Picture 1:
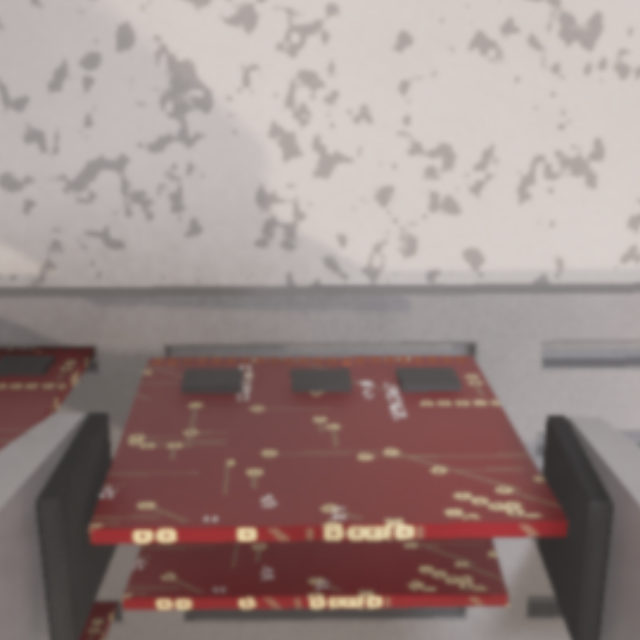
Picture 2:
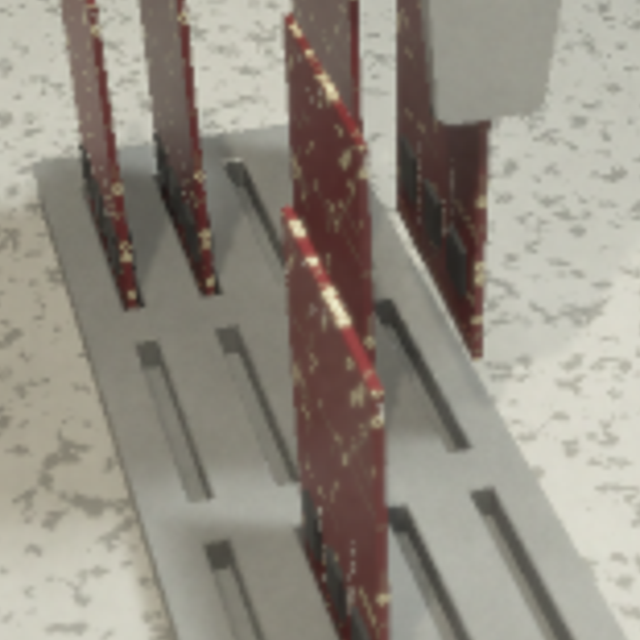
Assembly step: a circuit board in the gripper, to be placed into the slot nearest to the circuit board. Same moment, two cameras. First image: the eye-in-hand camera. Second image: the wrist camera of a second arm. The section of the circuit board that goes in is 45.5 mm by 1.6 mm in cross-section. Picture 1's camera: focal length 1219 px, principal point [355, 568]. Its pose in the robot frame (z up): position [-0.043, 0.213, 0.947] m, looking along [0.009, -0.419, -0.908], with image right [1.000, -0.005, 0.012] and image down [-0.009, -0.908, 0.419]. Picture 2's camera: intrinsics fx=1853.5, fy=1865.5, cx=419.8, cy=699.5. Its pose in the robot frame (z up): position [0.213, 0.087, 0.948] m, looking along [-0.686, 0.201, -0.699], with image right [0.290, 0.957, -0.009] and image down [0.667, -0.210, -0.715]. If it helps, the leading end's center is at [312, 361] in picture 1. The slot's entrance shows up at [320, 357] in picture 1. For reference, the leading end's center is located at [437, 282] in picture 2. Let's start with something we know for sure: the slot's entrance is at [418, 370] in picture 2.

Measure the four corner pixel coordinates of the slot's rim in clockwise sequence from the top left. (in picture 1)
[164, 346], [475, 343], [474, 368], [166, 371]

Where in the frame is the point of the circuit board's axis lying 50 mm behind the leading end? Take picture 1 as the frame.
[326, 488]

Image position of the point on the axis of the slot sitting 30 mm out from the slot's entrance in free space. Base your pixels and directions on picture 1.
[317, 417]

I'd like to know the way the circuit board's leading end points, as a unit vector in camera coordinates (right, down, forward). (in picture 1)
[-0.06, -0.42, 0.91]

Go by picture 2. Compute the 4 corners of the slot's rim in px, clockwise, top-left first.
[370, 300], [390, 297], [471, 447], [448, 452]

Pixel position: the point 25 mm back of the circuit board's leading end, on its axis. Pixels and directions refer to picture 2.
[439, 148]

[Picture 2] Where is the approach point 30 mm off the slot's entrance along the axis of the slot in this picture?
[416, 215]

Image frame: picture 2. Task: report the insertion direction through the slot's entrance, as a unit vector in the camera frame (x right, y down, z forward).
[0.01, 0.71, 0.70]

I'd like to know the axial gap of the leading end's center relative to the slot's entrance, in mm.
16.3 mm

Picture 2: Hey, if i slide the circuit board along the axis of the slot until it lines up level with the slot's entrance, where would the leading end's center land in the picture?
[437, 364]

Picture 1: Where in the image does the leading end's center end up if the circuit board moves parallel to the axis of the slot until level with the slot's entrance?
[314, 333]

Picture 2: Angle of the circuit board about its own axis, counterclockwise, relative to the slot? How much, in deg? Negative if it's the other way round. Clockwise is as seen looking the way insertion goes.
-1

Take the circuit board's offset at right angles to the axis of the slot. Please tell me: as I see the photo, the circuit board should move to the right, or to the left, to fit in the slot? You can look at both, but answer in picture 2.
To the left

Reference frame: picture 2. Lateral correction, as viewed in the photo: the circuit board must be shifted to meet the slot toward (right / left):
Left

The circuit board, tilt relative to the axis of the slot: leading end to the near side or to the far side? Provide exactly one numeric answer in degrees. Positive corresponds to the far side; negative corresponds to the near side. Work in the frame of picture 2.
3

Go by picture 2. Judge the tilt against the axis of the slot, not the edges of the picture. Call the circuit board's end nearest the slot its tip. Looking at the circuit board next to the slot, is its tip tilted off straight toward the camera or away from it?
Its tip is tilted off away from the camera.

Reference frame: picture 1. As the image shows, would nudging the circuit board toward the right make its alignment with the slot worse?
No

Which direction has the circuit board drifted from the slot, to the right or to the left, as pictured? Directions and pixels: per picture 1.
It has drifted to the left.
